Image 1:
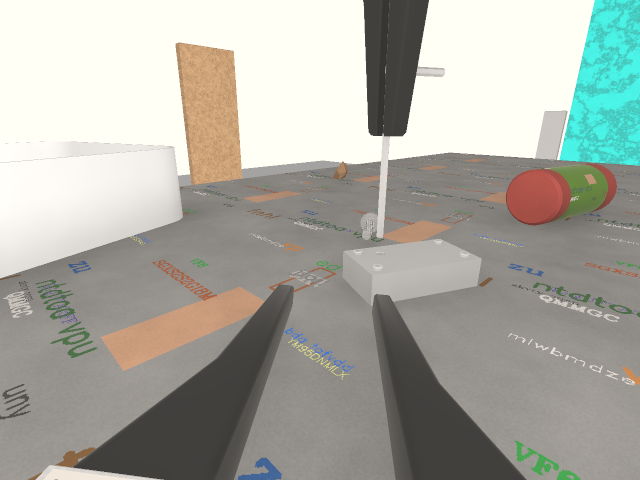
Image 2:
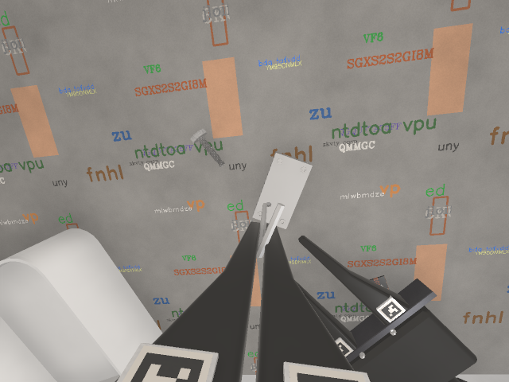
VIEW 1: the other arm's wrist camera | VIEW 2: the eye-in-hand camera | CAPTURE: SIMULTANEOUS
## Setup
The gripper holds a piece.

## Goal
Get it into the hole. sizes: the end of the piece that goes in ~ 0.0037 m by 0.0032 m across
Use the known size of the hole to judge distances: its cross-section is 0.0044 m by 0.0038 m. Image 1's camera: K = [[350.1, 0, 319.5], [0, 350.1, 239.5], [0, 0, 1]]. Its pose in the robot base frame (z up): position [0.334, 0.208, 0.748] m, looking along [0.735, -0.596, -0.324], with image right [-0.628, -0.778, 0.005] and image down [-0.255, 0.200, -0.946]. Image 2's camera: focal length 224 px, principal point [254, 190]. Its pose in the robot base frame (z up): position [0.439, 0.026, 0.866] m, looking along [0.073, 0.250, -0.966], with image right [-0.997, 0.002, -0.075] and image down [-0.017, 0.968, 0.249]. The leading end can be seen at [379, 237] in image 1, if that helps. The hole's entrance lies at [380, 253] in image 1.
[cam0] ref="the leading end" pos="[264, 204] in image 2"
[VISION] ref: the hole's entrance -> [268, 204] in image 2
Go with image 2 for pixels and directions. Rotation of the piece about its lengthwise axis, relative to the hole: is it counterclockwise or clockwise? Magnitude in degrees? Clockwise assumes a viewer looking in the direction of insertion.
Hard to tell from this view: somewhere between 14 degrees clockwise and 28 degrees counterclockwise. A closer look or another angle would help.
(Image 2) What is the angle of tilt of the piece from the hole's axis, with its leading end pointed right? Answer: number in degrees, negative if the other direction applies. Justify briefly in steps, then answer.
Leading end at [264, 204]
50 mm back along its center line: [262, 230]
If it were straight, that would be at [262, 230]
The difference has a component of 0.0 px left
At about 1.7 px/mm, that's 0.0 / 1.7 = 0.0 mm
Its back end leans asin(0.0 / 50) = 0° that way
Answer: 0
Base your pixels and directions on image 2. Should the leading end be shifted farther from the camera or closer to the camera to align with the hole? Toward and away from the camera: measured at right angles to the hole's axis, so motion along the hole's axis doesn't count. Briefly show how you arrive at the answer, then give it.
Image 2: leading end at [264, 204], hole at [268, 204]
Image 1: leading end at [379, 237], hole at [380, 253]
Let g be the gap along the axis, d the offset away from image 2's camera, and s the offset to the right in image 2
s ≈ -3.0 mm
In image 2 it looks 0.1 mm out along the axis: 0.31 g + 0.95 d + 0.02 s = 0.1
In image 1 it looks 8.0 mm out along the axis: 0.94 g - 0.26 d - 0.24 s = 8.0
Solving: g = 7.1 mm, d = -2.2 mm
Answer: farther
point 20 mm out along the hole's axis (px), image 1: [382, 213]
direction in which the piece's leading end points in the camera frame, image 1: [0.00, 0.95, 0.32]
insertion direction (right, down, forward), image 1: [0.00, 0.95, 0.32]
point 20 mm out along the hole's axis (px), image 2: [268, 212]
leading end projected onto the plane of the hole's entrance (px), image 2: [265, 201]
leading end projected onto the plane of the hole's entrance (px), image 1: [378, 250]
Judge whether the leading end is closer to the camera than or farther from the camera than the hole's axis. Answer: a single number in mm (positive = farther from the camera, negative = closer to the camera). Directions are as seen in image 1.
3.6
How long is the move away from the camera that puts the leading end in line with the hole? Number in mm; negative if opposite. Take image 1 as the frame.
-3.6
